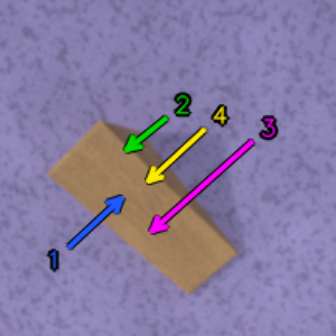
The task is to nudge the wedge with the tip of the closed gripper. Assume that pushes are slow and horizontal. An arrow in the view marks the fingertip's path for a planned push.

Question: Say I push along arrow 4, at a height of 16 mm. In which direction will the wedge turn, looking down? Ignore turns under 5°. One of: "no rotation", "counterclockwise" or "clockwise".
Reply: no rotation
